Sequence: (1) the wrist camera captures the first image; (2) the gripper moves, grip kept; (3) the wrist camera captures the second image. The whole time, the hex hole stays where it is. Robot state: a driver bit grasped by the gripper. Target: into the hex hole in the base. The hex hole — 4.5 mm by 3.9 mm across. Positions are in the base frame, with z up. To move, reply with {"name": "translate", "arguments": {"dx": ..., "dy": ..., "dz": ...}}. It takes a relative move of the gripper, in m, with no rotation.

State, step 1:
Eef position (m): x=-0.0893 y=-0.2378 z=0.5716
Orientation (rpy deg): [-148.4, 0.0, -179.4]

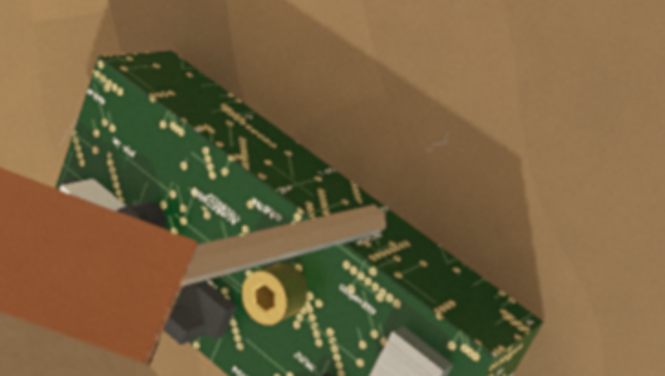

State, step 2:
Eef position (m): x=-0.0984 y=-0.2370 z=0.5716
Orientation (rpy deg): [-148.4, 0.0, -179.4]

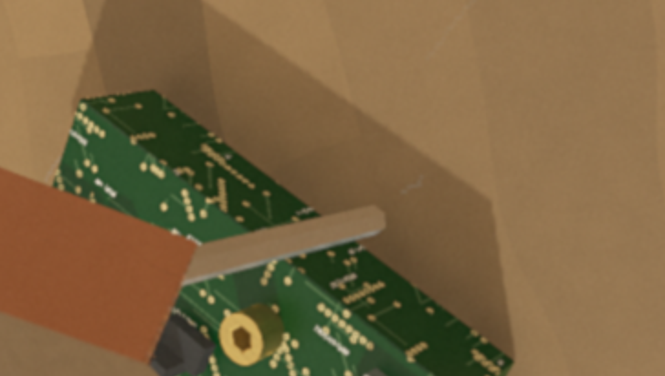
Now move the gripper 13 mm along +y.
{"name": "translate", "arguments": {"dx": 0.0000, "dy": 0.0130, "dz": 0.0000}}
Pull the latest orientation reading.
[-148.4, 0.0, -179.4]
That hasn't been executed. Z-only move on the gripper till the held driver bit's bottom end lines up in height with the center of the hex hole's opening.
{"name": "translate", "arguments": {"dx": 0.0000, "dy": 0.0000, "dz": -0.0066}}
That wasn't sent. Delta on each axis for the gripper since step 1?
x=-0.0091 y=0.0008 z=0.0000
